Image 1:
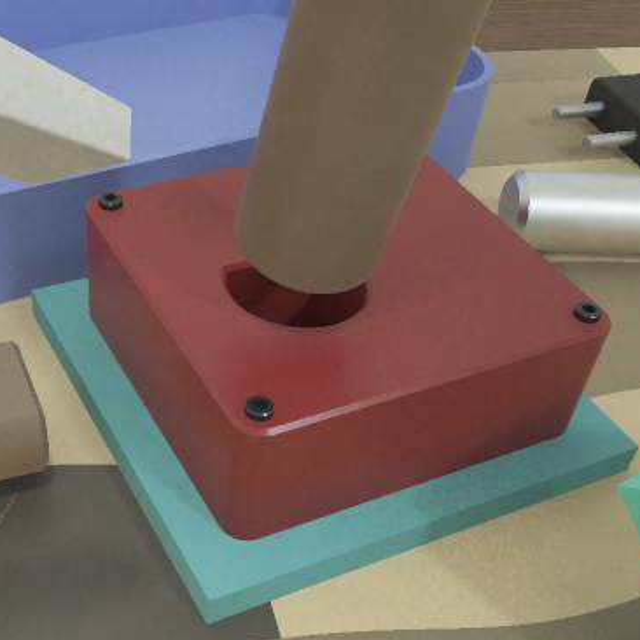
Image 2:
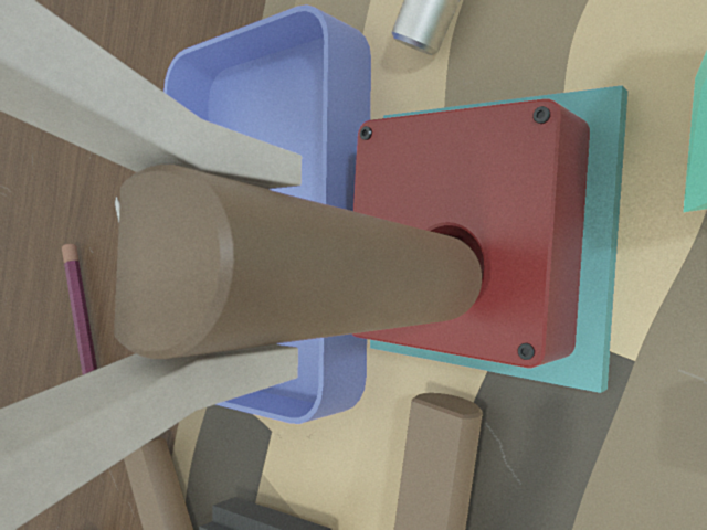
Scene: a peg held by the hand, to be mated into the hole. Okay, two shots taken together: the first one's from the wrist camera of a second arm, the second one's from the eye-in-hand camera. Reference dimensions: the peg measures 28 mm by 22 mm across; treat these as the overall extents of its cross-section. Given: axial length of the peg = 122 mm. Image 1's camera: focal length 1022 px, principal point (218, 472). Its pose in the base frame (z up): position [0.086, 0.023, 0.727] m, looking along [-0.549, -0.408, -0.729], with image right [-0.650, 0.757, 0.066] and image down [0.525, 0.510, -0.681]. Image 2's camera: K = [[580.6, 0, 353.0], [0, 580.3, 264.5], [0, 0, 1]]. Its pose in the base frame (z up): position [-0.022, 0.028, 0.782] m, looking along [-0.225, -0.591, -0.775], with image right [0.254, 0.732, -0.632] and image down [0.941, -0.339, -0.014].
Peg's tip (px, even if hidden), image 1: (305, 243)
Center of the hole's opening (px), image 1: (297, 279)
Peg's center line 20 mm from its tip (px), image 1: (334, 158)
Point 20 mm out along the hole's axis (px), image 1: (310, 193)
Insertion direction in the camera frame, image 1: [-0.07, 0.68, 0.73]
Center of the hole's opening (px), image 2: (445, 266)
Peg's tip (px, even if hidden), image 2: (440, 278)
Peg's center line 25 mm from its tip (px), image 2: (411, 276)
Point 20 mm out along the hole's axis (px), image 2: (413, 265)
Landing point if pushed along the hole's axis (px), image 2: (461, 278)
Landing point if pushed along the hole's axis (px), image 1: (296, 302)

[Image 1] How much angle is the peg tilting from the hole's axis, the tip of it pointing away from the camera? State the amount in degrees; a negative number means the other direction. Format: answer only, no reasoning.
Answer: 8

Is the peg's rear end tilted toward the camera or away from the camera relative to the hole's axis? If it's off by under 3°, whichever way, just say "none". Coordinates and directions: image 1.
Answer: Toward

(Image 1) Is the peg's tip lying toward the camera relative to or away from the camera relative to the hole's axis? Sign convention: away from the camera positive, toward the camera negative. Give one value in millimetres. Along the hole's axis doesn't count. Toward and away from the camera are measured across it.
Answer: -7.7

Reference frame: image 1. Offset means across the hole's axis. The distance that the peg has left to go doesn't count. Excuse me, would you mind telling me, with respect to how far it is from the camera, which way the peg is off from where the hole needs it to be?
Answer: Too near the camera

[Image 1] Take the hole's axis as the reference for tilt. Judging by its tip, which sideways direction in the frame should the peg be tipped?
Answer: Right

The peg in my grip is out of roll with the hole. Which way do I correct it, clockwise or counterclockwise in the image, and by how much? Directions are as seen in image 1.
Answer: Clockwise, by 3°.

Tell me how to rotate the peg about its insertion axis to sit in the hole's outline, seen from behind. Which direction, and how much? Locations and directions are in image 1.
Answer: Clockwise, 3 degrees

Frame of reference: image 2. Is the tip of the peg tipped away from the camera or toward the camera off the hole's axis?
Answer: Away
